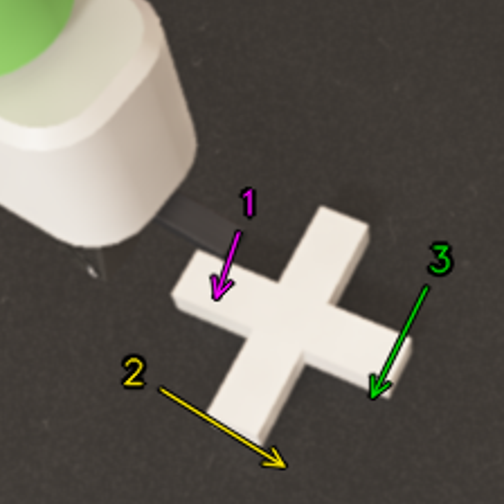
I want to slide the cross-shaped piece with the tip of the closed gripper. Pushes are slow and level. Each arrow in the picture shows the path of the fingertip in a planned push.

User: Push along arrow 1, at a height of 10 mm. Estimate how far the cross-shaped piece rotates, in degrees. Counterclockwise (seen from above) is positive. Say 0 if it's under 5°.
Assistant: 21
